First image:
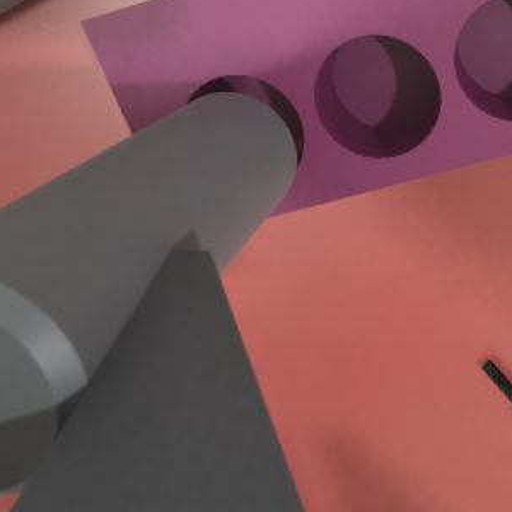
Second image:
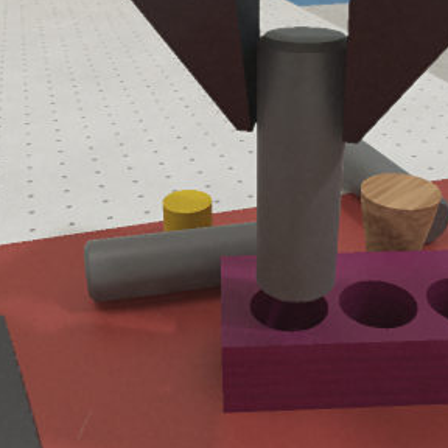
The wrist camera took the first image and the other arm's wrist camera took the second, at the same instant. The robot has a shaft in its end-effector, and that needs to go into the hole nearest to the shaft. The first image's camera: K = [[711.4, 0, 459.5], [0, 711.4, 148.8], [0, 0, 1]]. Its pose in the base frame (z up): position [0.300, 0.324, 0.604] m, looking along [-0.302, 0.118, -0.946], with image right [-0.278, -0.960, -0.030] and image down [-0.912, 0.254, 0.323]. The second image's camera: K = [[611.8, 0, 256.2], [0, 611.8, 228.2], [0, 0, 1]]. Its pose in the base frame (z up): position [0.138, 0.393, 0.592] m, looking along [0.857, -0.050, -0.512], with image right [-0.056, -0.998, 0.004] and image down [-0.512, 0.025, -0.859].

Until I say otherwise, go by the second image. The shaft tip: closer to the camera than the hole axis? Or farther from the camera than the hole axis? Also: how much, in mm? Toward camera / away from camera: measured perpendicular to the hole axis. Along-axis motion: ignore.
0.5 mm closer

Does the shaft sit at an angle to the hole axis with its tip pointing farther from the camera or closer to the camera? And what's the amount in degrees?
2° closer

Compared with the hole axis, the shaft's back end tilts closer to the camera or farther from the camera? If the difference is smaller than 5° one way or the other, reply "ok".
ok

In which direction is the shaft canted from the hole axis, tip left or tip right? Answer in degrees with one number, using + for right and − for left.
0

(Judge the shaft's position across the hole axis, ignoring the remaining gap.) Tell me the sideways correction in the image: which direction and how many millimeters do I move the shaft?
Left, 1.5 mm

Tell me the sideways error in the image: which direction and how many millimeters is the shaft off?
Right, 1.5 mm
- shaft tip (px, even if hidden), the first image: [236, 152]
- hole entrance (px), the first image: [242, 135]
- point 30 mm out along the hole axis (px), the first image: [173, 201]
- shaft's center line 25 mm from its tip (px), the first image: [172, 206]
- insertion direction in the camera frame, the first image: [0.03, -0.32, 0.95]
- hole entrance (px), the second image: [289, 305]
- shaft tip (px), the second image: [295, 283]
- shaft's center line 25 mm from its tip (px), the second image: [298, 202]
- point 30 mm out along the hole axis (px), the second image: [292, 213]
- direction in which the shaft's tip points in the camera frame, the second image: [0.00, 0.88, 0.48]
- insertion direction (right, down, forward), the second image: [0.00, 0.86, 0.51]
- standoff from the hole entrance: 8.2 mm
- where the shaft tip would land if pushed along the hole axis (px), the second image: [294, 307]
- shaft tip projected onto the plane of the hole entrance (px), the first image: [251, 137]

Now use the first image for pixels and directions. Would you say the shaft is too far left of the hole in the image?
No
